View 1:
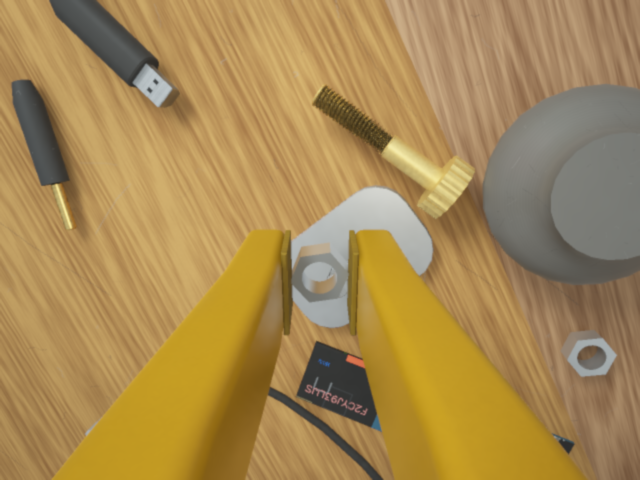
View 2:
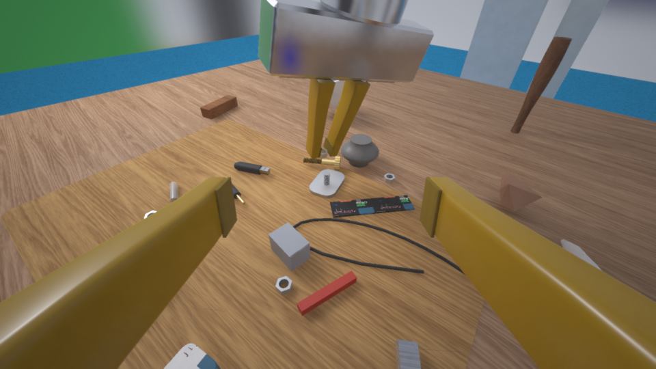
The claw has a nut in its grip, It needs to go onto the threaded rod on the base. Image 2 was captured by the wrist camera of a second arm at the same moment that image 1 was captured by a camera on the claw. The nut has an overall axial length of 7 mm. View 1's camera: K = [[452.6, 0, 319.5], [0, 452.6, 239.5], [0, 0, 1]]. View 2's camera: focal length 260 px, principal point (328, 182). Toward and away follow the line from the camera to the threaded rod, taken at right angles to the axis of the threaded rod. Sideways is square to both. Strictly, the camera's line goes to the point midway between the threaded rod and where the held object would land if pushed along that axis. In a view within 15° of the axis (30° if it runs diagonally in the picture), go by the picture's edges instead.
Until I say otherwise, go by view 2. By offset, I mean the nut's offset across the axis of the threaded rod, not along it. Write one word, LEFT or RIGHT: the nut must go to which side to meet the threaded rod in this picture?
RIGHT
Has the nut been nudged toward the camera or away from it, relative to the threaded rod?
Away from it
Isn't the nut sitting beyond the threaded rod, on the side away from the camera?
Yes
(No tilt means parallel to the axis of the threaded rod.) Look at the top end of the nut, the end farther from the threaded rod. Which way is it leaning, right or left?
Right
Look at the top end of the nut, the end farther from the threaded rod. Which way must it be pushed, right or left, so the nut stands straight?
Left
